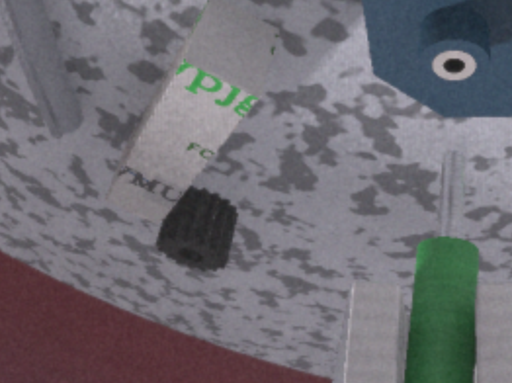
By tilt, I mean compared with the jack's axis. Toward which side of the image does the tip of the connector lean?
Right

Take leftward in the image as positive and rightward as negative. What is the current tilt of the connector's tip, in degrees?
-3°

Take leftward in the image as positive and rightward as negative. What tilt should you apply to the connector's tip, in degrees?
3°
